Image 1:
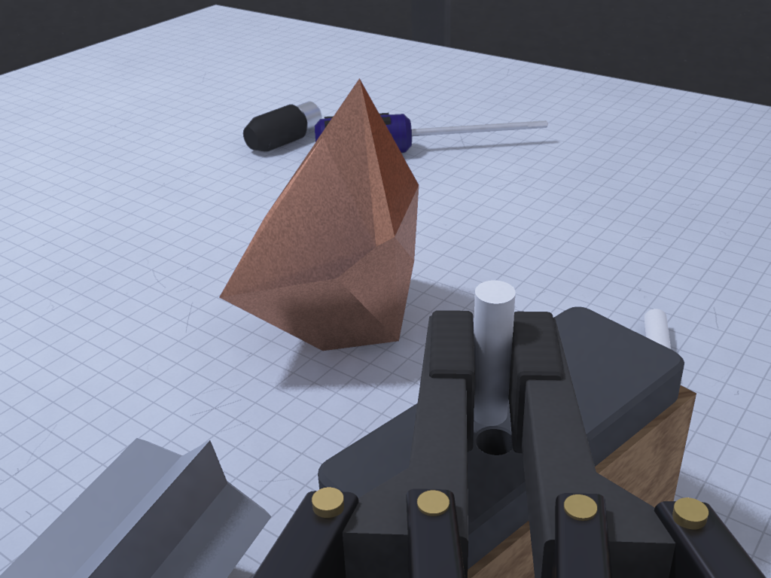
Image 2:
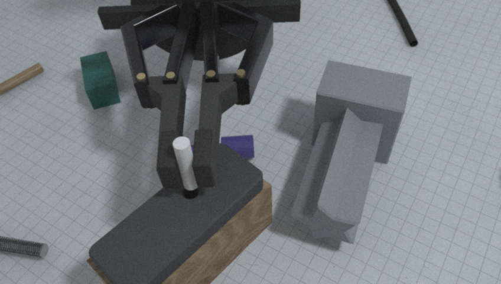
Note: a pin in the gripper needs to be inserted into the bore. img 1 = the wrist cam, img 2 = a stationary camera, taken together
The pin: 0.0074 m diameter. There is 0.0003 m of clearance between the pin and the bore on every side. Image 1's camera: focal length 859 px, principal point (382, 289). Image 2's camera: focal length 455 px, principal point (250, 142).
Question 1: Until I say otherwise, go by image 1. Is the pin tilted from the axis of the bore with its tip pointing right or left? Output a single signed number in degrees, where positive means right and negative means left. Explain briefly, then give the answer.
Tip at (489, 413)
30 mm back along its center line: (495, 293)
If it were straight, that would be at (494, 290)
The difference has a component of 0.7 px right
At about 5.47 px/mm, that's 0.7 / 5.47 = 0.1 mm
Its top leans asin(0.1 / 30) = 0° that way
=> 0
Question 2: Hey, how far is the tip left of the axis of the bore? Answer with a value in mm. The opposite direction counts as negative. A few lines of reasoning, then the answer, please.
Tip at (489, 413), bore at (495, 440)
Gap along the axis ≈ 7.2 mm
Pushed straight in, it lands at (488, 439)
Its miss has a component of 7.2 px left
Scale that way ≈ 4.84 px/mm
Offset = 7.2 / 4.84 = 1.5 mm
=> 1.5
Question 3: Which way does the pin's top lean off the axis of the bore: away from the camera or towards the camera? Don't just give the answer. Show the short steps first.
If it were straight, the pin would be seen about 49° from end-on
It's seen about 47° from end-on
Its top leans 49 - 47 = 2° towards the camera, so its tip points away from the camera
=> Towards
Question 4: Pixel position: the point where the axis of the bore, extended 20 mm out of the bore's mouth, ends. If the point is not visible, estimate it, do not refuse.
(499, 364)
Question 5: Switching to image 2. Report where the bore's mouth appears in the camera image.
(190, 191)
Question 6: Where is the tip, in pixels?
(191, 183)
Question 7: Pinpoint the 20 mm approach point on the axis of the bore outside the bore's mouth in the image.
(184, 168)
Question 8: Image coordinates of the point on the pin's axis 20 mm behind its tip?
(185, 158)
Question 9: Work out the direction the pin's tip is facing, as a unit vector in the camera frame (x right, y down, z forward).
[0.05, 0.65, 0.76]
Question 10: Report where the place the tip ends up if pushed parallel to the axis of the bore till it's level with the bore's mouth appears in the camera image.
(193, 192)
